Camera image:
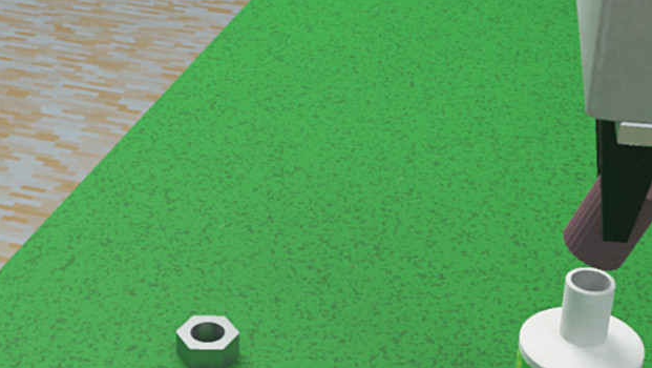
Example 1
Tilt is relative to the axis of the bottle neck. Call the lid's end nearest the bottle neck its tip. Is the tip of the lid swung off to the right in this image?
No.

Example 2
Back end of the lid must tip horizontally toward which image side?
Left

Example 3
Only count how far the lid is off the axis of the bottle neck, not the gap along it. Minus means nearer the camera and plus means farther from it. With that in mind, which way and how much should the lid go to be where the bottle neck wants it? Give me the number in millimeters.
+0.9 mm

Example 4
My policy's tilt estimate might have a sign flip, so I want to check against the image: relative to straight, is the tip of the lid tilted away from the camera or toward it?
The tip is tilted away from the camera.

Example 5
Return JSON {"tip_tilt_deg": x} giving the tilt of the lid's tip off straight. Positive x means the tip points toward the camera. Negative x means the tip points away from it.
{"tip_tilt_deg": -5}

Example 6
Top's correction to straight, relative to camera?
5° away from the camera.

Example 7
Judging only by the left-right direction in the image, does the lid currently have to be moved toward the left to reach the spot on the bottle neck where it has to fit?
No
